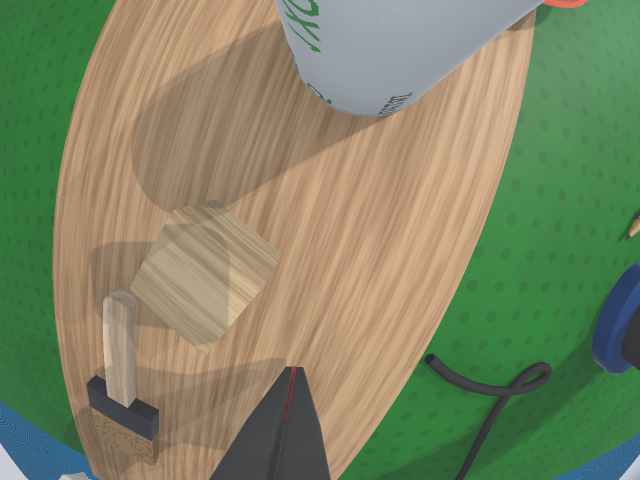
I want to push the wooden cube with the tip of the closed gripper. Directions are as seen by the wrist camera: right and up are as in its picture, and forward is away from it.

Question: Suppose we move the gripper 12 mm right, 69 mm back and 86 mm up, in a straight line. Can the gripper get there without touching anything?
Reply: Yes.

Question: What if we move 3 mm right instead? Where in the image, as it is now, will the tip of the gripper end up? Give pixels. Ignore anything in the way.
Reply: [300, 370]

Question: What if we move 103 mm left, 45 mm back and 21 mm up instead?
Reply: [53, 336]

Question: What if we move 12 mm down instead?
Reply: [295, 391]
